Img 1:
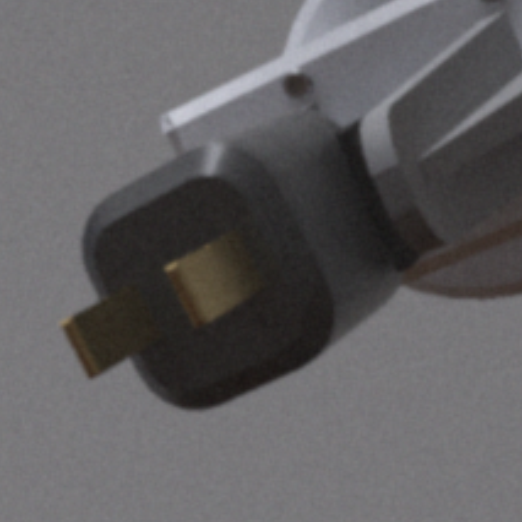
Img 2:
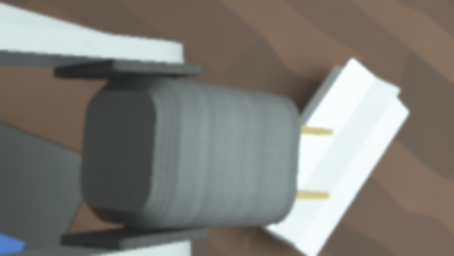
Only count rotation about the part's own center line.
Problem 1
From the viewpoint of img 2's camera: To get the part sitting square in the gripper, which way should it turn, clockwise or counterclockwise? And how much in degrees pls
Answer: Counterclockwise, 3.0 degrees

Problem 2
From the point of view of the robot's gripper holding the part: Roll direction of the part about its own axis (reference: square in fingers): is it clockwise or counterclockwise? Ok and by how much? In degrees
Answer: Clockwise, 3.0 degrees

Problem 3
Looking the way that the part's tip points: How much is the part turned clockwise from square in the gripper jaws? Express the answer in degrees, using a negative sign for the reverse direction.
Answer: 3.0
